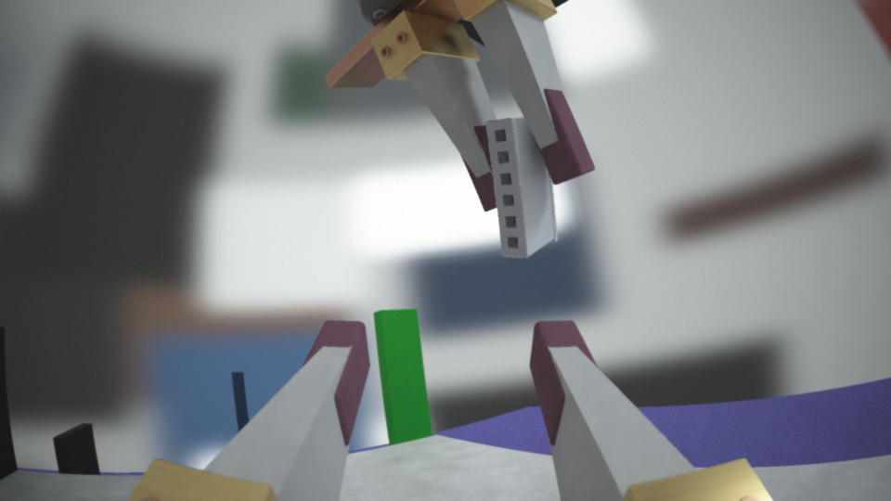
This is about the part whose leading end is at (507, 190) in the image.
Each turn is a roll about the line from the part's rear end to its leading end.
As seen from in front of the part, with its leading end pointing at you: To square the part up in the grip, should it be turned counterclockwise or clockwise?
counterclockwise
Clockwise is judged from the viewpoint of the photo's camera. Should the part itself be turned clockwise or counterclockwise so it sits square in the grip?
counterclockwise
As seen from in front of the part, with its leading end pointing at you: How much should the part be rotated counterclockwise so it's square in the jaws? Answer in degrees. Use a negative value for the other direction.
18
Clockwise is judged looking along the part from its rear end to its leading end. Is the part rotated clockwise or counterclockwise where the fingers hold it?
counterclockwise
